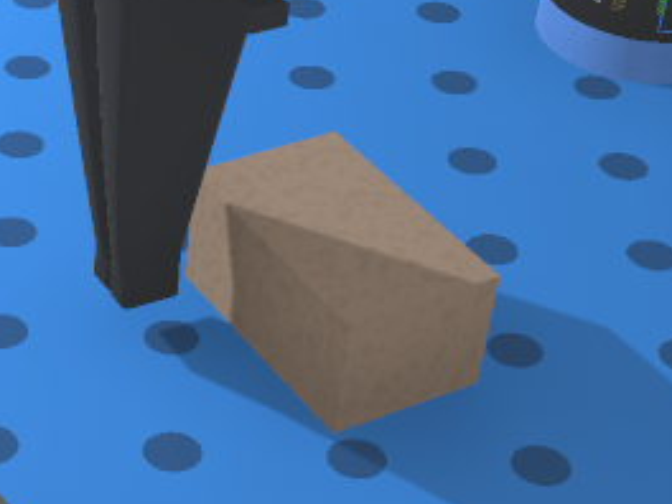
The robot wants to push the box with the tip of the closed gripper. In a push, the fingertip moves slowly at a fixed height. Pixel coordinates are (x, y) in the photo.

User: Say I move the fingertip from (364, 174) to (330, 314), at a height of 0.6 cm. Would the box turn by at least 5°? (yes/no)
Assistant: yes
